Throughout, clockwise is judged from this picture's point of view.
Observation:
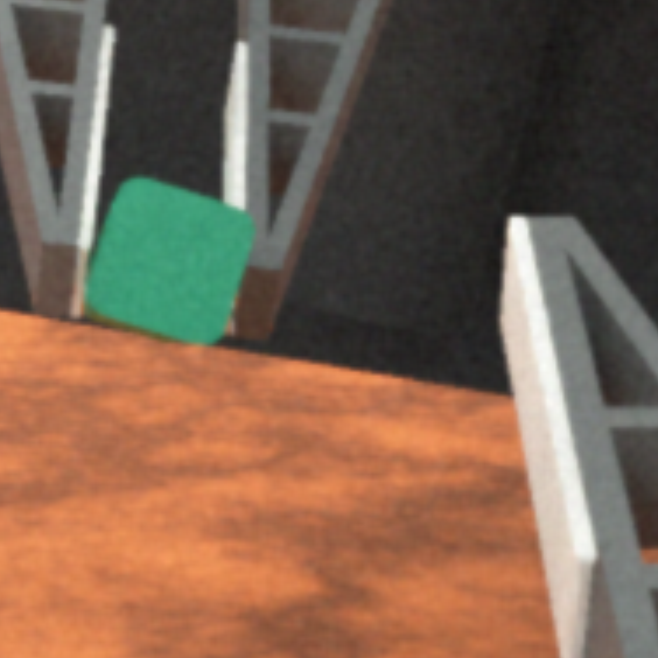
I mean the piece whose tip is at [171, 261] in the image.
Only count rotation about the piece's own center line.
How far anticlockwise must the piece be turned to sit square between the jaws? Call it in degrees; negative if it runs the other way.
11
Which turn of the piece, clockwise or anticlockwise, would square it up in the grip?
Anticlockwise
